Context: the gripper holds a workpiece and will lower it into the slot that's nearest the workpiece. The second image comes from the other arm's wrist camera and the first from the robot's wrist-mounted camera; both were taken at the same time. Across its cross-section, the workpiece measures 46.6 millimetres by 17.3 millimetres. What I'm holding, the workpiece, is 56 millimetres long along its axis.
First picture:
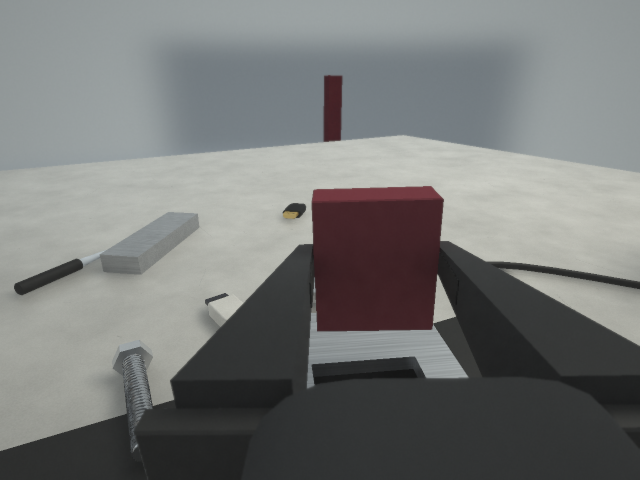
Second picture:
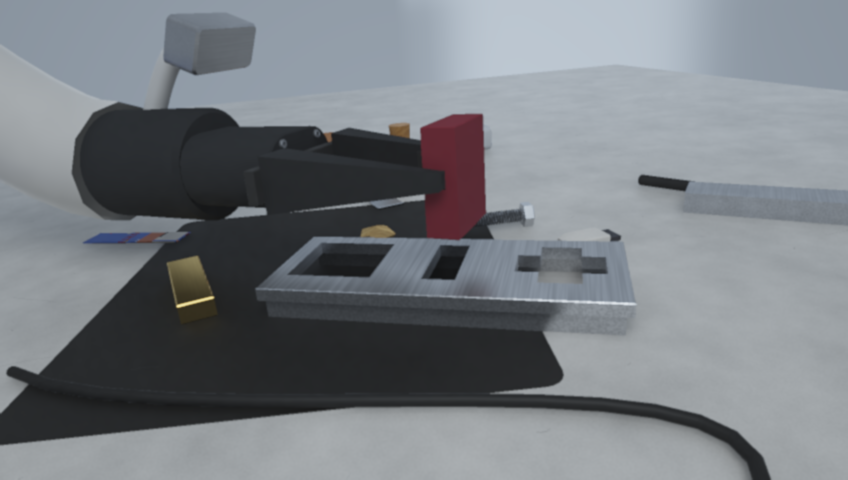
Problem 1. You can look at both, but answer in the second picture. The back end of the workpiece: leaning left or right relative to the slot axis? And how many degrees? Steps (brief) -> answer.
Lower end at (458, 225)
50 mm back along its center line: (453, 130)
If it were straight, that would be at (453, 131)
The difference has a component of 1.0 px right
At about 2.0 px/mm, that's 1.0 / 2.0 = 0.5 mm
Its back end leans asin(0.5 / 50) = 1° that way, so its lower end points left
Final answer: right, 1°

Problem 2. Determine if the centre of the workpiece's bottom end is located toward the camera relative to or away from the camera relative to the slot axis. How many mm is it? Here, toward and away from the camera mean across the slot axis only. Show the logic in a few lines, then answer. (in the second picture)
The second picture: lower end at (458, 225), slot at (446, 261)
The first picture: lower end at (372, 319), slot at (368, 374)
Let g be the gap along the axis, d the offset away from the second picture's camera, and s the offset to the right in the second picture
s ≈ 7.4 mm
In the second picture it looks 18.5 mm out along the axis: 0.92 g + 0.39 d = 18.5
In the first picture it looks 0.2 mm across the axis (right is positive): -0.88 d - 0.47 s = 0.2
Solving: g = 21.9 mm, d = -4.2 mm
Final answer: toward, 4.2 mm

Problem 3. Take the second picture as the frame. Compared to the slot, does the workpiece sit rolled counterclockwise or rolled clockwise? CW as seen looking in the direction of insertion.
clockwise

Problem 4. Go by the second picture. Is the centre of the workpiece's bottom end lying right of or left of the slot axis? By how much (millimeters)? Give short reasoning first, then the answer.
Lower end at (458, 225), slot at (446, 261)
Gap along the axis ≈ 22.0 mm
Pushed straight in, it lands at (460, 263)
Its miss has a component of 13.5 px right
Scale that way ≈ 1.83 px/mm
Offset = 13.5 / 1.83 = 7.4 mm
Final answer: right, 7.4 mm

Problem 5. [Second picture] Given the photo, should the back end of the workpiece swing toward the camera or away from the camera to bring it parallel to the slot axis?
toward

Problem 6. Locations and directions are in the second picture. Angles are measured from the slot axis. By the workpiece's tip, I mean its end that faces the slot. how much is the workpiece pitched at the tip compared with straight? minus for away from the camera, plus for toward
+2°
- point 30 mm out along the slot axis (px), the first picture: (372, 314)
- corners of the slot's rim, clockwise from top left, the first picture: (311, 364), (414, 356), (429, 384), (315, 394)
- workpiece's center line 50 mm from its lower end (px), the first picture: (374, 207)
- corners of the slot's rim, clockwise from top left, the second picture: (439, 245), (470, 245), (455, 280), (420, 279)
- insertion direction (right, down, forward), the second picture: [0.08, 0.93, 0.36]
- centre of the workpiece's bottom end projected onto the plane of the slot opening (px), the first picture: (369, 361)
